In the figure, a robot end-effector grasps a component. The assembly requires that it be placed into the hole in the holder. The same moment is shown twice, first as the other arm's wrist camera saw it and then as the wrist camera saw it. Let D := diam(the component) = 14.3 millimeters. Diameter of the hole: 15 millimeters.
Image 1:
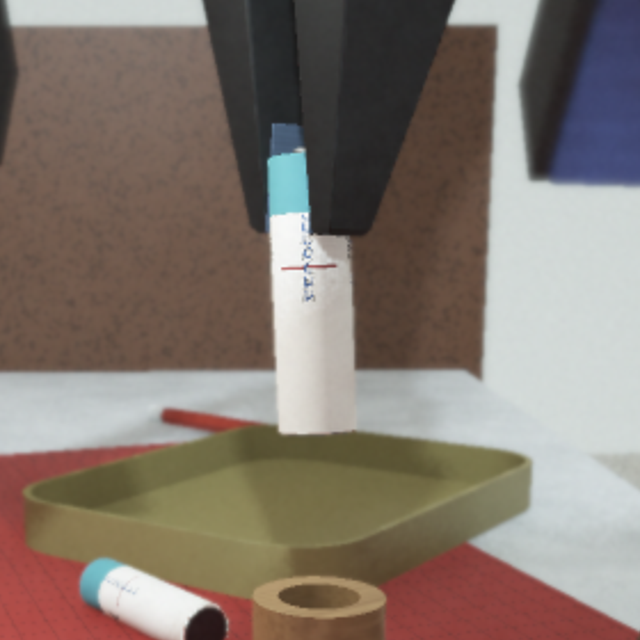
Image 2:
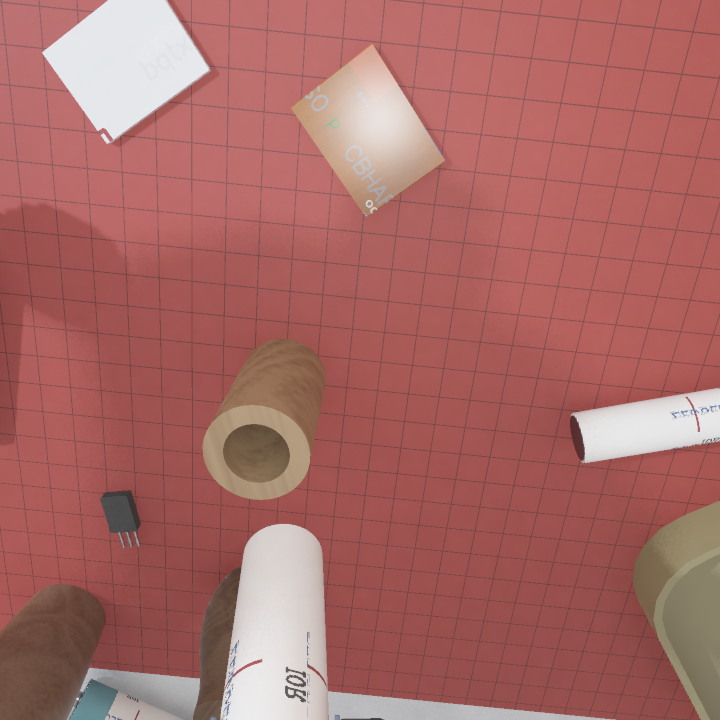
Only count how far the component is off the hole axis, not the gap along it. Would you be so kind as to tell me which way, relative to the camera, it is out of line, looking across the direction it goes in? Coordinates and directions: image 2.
Away from the camera
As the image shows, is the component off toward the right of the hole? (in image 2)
Yes
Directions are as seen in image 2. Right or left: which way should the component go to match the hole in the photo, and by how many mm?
Left, 10.9 mm
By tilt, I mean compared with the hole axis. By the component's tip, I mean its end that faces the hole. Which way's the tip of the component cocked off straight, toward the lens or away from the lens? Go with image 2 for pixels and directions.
Away
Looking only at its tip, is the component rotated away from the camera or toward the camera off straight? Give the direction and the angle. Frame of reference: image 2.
Away from the camera, 2°
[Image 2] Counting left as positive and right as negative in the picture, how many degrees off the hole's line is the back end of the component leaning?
-6°
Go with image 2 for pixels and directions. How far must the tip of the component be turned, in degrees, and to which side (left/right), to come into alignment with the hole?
6 degrees, right
